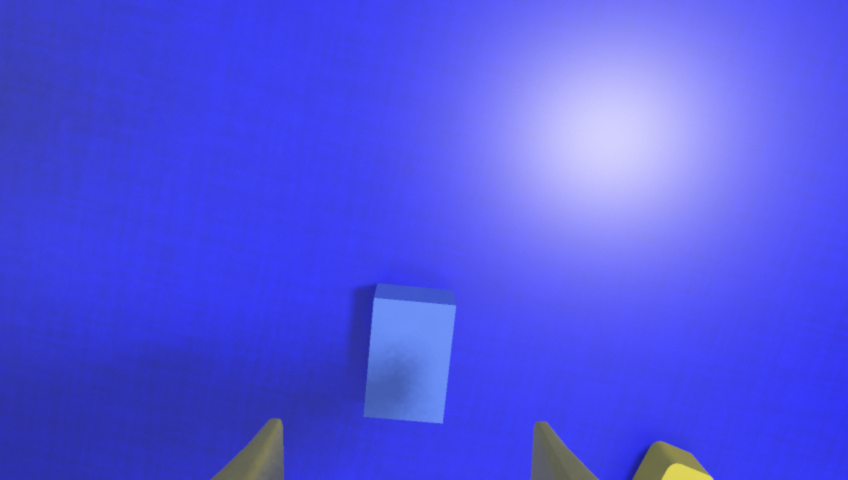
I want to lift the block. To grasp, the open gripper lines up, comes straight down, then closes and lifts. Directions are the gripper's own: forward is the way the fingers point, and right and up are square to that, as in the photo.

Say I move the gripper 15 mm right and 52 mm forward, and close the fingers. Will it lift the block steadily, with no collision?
No

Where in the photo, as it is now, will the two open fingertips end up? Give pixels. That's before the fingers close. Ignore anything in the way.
(366, 364) and (547, 366)

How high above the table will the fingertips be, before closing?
29 mm

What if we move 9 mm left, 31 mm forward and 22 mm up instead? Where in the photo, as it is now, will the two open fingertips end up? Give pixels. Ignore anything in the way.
(272, 317) and (480, 319)

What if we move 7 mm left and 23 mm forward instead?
(274, 405) and (489, 408)

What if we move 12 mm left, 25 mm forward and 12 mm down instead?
(260, 443) and (469, 445)

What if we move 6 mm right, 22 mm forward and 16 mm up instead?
(325, 351) and (543, 354)

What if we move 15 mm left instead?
(216, 450) and (466, 453)

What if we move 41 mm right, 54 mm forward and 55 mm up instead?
(454, 191) and (641, 194)
